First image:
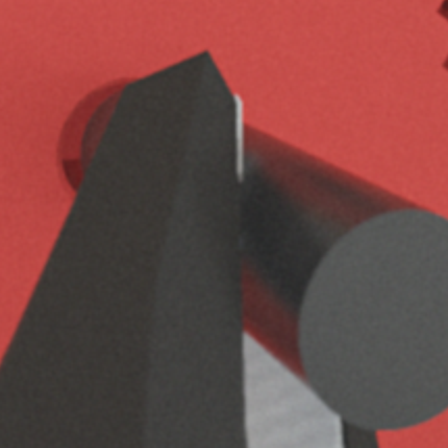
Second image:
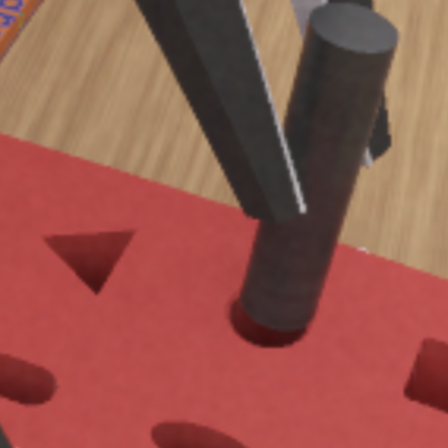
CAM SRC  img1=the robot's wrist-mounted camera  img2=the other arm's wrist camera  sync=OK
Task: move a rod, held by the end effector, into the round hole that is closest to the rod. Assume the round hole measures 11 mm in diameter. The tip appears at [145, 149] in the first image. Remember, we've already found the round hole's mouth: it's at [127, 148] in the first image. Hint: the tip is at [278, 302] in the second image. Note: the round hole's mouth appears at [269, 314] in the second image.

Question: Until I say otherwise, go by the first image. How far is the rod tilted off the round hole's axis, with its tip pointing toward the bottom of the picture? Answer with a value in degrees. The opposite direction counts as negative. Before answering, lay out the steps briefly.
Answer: Tip at [145, 149]
30 mm back along its center line: [285, 243]
If it were straight, that would be at [325, 295]
The difference has a component of 58.4 px toward the top of the picture
At about 15.82 px/mm, that's 58.4 / 15.82 = 3.7 mm
Its back end leans asin(3.7 / 30) = 7° that way, so its tip points toward the bottom of the picture
Answer: +7

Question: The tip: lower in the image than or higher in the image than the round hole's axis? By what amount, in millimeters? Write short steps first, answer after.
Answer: Tip at [145, 149], round hole at [127, 148]
Gap along the axis ≈ 3.0 mm
Pushed straight in, it lands at [132, 139]
Its miss has a component of 9.1 px toward the top of the picture
Scale that way ≈ 11.57 px/mm
Offset = 9.1 / 11.57 = 0.8 mm
Answer: higher, 0.8 mm

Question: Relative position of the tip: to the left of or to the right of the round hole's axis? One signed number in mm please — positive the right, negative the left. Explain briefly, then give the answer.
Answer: Tip at [145, 149], round hole at [127, 148]
Gap along the axis ≈ 3.0 mm
Pushed straight in, it lands at [132, 139]
Its miss has a component of 5.5 px to the right
Scale that way ≈ 11.44 px/mm
Offset = 5.5 / 11.44 = 0.5 mm
Answer: +0.5
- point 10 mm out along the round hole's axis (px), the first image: [172, 187]
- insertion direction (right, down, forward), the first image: [-0.43, -0.17, 0.89]
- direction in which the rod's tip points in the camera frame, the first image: [-0.35, -0.06, 0.94]
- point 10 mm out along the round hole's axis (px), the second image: [277, 266]
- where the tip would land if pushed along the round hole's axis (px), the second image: [275, 316]
